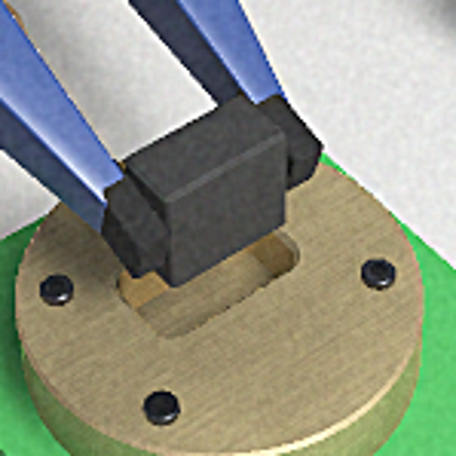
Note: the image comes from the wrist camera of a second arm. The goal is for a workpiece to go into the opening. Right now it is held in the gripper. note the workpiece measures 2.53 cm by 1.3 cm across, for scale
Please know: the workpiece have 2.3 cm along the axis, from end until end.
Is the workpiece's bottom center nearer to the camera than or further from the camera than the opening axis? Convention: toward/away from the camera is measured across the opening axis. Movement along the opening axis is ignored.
nearer
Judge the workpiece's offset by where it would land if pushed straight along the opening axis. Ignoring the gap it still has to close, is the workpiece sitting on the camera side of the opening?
Yes
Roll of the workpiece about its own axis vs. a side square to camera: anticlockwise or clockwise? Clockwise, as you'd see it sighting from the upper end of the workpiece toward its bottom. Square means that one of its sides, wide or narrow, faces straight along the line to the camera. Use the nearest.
anticlockwise
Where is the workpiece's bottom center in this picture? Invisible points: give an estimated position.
(209, 236)
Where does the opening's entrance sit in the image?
(205, 266)
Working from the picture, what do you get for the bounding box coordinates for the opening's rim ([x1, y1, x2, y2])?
[107, 198, 303, 340]
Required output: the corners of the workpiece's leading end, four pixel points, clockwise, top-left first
(136, 248), (243, 187), (282, 224), (174, 288)
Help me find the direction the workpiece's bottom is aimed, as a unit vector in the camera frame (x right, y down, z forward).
[0.08, 0.78, 0.62]
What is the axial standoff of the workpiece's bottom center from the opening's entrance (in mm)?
10.1
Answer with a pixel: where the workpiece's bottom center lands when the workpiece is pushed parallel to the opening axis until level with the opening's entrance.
(211, 274)
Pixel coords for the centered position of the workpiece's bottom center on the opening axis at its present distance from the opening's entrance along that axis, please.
(203, 228)
